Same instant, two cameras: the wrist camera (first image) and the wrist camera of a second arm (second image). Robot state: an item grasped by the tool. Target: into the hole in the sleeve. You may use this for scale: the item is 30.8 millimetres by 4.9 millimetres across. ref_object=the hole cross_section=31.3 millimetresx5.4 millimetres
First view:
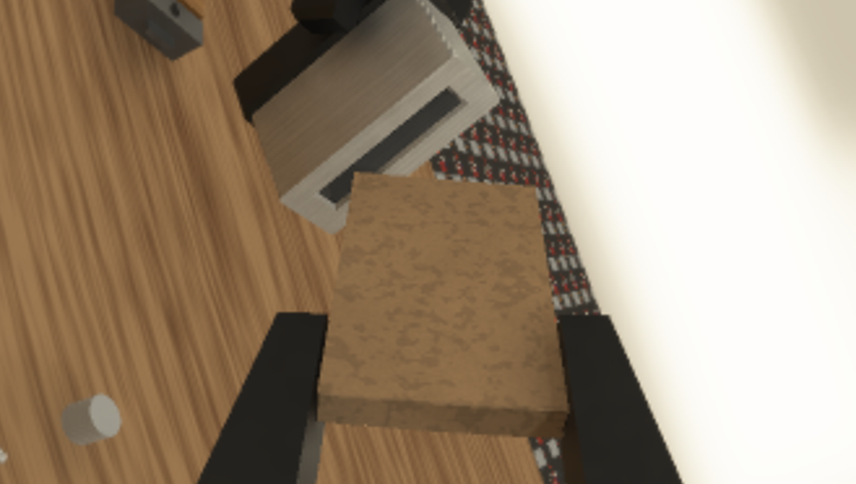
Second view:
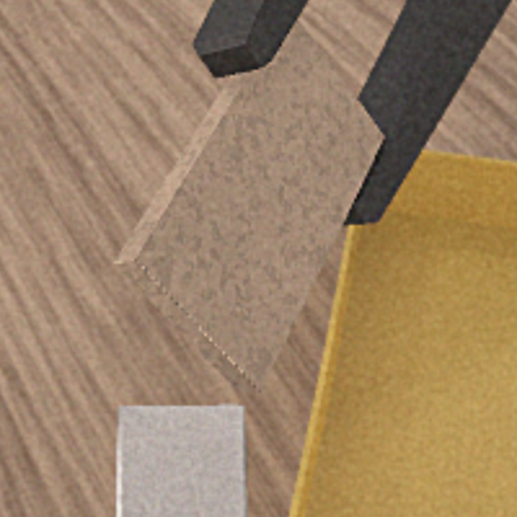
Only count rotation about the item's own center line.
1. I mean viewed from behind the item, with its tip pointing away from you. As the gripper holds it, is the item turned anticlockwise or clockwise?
clockwise
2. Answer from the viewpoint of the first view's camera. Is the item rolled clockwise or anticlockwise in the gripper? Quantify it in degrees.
5 degrees clockwise
